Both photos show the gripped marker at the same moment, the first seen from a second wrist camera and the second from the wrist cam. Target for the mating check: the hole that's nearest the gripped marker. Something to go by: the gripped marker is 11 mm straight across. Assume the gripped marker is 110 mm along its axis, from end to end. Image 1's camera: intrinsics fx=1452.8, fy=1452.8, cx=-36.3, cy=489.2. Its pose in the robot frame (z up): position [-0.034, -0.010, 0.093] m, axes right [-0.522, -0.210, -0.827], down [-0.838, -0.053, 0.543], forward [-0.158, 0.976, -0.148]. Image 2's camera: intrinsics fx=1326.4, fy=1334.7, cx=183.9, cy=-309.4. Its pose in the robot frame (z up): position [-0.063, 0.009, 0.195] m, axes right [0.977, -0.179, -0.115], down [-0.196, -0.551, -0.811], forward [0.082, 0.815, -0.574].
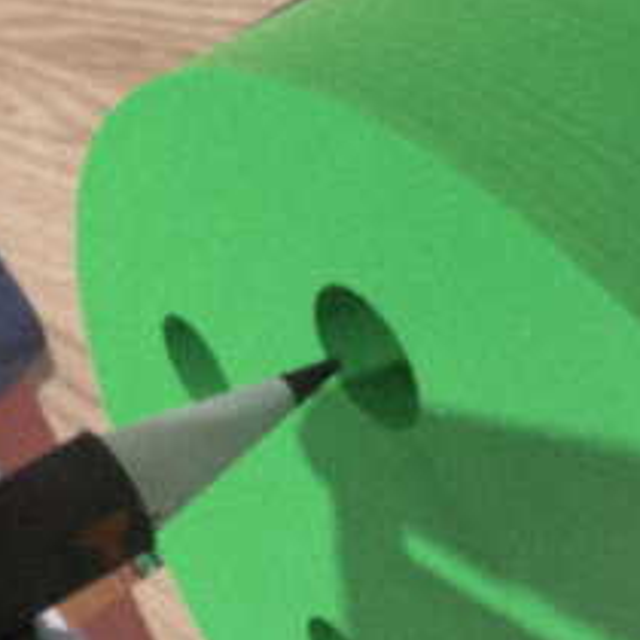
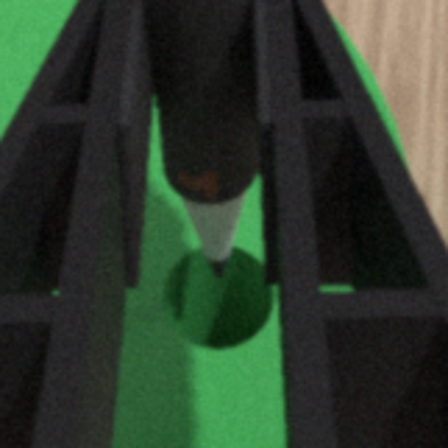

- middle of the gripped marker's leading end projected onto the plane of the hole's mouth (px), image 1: [352, 354]
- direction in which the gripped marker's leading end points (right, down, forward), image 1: [0.86, -0.49, 0.14]
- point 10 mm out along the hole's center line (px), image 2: [215, 246]
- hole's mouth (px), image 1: [364, 358]
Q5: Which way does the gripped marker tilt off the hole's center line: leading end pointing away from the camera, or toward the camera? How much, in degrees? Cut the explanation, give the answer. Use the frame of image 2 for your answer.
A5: toward, 1°
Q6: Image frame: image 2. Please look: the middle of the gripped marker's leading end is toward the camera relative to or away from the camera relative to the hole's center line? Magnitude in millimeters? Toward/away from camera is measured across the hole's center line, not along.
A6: away, 1.7 mm
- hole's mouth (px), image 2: [218, 295]
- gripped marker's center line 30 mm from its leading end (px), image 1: [27, 542]
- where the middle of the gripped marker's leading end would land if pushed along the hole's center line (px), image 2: [219, 281]
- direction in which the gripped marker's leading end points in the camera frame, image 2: [0.06, 0.83, 0.55]
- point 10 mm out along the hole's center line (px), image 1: [263, 416]
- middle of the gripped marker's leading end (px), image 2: [219, 274]
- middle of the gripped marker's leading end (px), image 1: [338, 362]
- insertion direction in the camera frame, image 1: [0.86, -0.48, 0.16]
